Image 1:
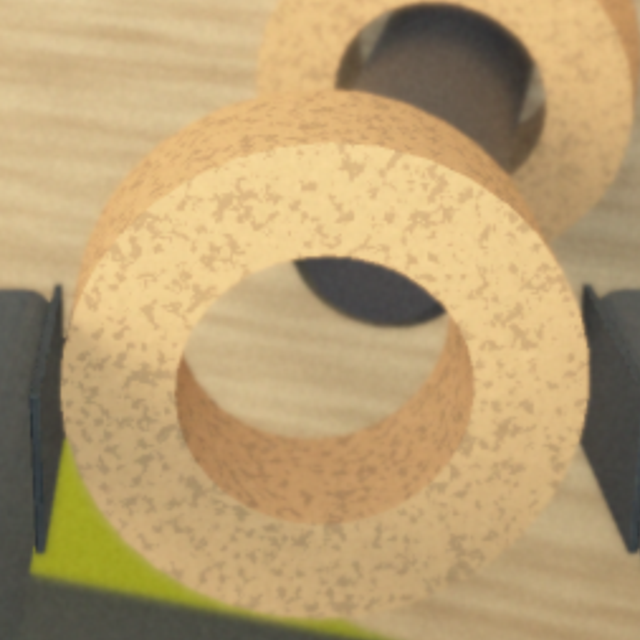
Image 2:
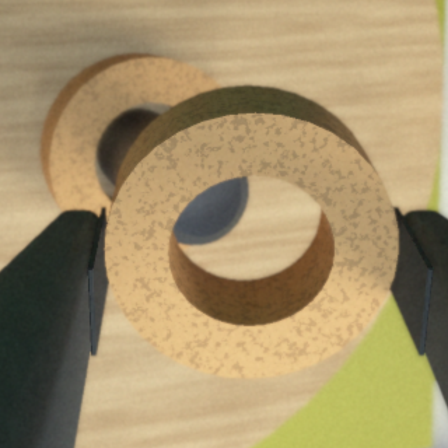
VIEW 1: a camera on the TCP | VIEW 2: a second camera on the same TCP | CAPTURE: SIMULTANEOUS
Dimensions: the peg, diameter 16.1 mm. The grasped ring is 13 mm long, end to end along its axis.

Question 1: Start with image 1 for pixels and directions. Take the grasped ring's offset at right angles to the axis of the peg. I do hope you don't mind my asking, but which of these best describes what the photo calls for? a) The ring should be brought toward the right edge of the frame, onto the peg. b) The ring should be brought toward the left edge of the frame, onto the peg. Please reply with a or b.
a
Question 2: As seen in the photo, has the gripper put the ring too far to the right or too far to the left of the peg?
It has put it too far to the left.
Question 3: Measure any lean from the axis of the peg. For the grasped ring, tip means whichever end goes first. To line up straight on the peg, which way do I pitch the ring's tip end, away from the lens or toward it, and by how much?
Toward the lens, 14°
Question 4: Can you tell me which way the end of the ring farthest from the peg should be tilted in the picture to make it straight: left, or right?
Left
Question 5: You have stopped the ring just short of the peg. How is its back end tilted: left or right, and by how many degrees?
Right, 13°
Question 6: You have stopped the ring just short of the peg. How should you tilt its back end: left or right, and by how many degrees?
Left, 13°
